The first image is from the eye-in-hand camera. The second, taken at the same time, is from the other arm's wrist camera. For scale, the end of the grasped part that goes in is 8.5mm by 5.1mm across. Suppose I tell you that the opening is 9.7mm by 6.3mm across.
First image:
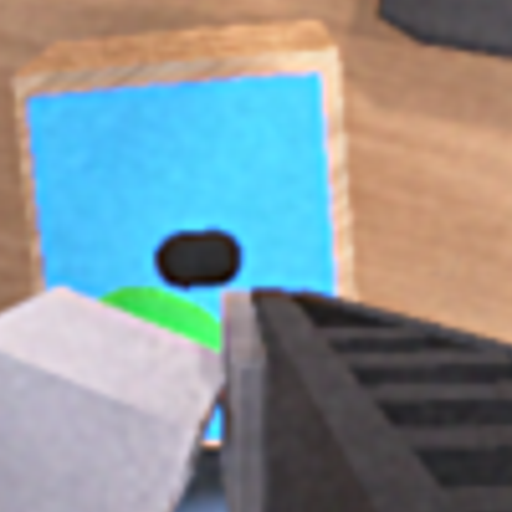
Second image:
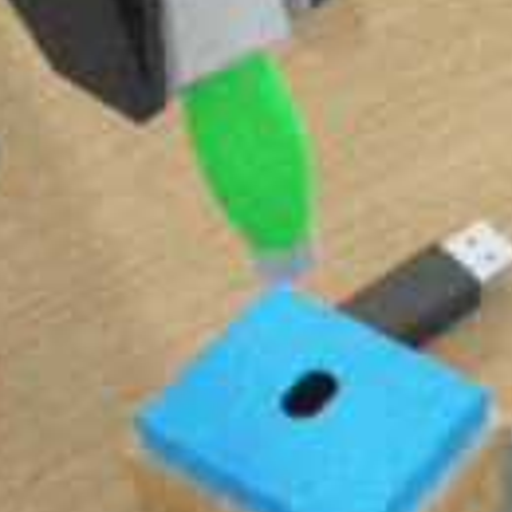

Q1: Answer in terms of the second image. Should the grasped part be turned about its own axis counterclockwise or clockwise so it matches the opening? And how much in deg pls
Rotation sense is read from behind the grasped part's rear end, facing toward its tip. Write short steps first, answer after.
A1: Across its tip, its midline runs from (260, 278) to (316, 250)
Matched to the opening, that would run from (269, 285) to (307, 243)
So it's rolled about 26° clockwise
=> Counterclockwise, 26°

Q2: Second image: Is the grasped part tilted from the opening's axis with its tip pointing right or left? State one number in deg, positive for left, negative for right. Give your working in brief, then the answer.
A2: Tip at (288, 264)
30 mm back along its center line: (223, 69)
If it were straight, that would be at (250, 64)
The difference has a component of 27.5 px left
At about 9.29 px/mm, that's 27.5 / 9.29 = 3.0 mm
Its rear end leans asin(3.0 / 30) = 6° that way, so its tip points right
=> -6

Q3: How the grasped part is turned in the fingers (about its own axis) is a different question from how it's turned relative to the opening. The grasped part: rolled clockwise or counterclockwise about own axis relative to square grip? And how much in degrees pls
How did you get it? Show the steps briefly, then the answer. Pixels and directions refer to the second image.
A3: Across its tip, its midline runs from (260, 278) to (316, 250)
Square in the fingers, that would run from (267, 284) to (309, 244)
So it's rolled about 23° clockwise
=> Clockwise, 23°

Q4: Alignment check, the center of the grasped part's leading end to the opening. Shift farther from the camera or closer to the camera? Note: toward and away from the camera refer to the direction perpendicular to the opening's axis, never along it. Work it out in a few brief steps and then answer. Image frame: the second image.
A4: Tip at (288, 264), opening at (309, 394)
Gap along the axis ≈ 28.5 mm
Pushed straight in, it lands at (315, 404)
Its miss has a component of 11.2 px closer to the camera
Scale that way ≈ 5.32 px/mm
Offset = 11.2 / 5.32 = 2.1 mm
=> Farther

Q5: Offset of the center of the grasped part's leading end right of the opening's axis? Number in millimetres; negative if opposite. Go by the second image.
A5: 0.5
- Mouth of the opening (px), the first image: (198, 259)
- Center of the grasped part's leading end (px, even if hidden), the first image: (178, 325)
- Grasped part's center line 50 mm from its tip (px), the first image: (81, 427)
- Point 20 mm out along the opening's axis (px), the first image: (191, 289)
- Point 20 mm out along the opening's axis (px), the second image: (291, 299)
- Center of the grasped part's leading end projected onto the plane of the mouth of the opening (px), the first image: (191, 277)

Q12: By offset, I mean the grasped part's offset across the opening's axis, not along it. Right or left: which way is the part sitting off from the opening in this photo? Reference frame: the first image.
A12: left

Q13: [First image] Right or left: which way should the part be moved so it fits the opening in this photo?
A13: right
